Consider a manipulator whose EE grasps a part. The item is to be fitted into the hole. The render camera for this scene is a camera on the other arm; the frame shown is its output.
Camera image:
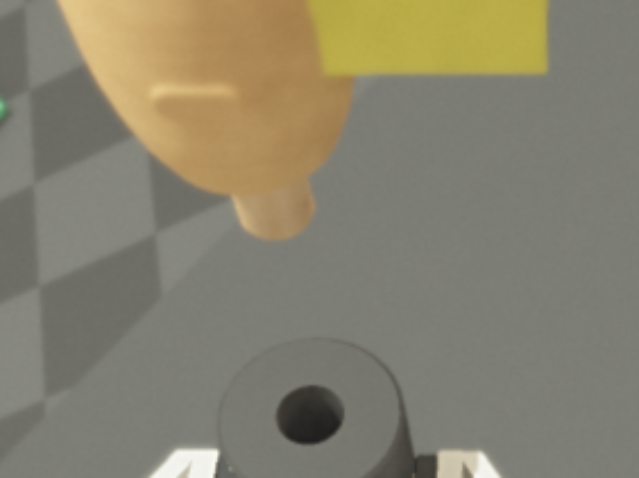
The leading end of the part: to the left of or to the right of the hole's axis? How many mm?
2.1 mm right

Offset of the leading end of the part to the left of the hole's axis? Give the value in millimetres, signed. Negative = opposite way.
-2.1

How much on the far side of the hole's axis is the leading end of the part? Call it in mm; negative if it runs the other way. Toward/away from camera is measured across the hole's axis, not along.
1.7

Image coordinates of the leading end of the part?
(277, 211)

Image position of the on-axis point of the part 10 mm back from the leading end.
(242, 94)

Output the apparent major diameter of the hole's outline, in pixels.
69

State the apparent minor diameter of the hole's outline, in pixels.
59

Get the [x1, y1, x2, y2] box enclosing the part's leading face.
[239, 182, 315, 241]

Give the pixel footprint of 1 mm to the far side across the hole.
11.0

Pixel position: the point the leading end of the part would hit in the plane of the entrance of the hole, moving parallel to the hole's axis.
(330, 390)

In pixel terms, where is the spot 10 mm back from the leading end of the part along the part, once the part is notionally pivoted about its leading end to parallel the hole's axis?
(242, 94)

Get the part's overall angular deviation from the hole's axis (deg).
0
